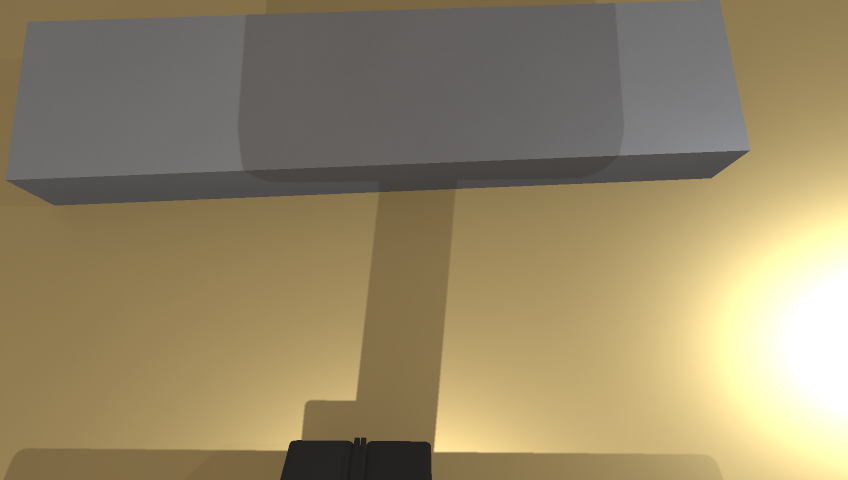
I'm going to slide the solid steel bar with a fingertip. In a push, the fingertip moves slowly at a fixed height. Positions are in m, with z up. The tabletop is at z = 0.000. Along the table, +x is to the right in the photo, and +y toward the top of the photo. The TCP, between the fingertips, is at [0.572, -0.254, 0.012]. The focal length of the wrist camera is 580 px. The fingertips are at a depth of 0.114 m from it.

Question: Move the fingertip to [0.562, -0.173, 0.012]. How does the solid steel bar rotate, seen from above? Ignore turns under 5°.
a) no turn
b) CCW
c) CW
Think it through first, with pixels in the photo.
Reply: The push goes from [361, 453] to [330, 84].
In the photo, it goes mostly up.
The center of mass is at [384, 103]. Projected to the push's height, it's at [383, 95].
The push's line passes left of the center of mass.
Pushing up, left of the center of mass, turns it clockwise.
Answer: c
